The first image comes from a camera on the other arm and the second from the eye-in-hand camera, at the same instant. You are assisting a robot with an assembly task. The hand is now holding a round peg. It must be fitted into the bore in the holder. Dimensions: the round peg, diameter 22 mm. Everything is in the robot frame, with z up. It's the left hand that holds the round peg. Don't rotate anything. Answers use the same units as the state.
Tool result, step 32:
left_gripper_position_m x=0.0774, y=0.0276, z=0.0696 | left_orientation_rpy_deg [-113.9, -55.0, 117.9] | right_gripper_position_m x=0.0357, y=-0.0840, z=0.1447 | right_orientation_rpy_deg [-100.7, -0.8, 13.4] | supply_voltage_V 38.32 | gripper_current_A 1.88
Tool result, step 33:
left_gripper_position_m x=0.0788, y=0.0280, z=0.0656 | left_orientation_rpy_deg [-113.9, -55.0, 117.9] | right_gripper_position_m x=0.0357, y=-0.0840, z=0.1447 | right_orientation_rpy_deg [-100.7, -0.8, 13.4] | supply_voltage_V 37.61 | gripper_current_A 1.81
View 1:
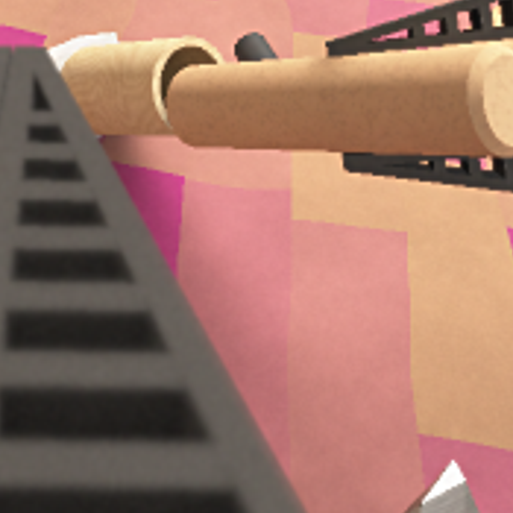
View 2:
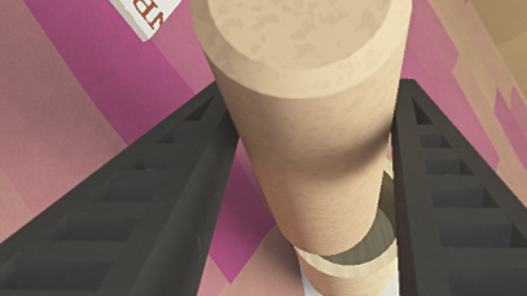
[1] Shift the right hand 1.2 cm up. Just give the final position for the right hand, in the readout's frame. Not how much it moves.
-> x=0.0357, y=-0.0840, z=0.1567
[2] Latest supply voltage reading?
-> 37.61 V
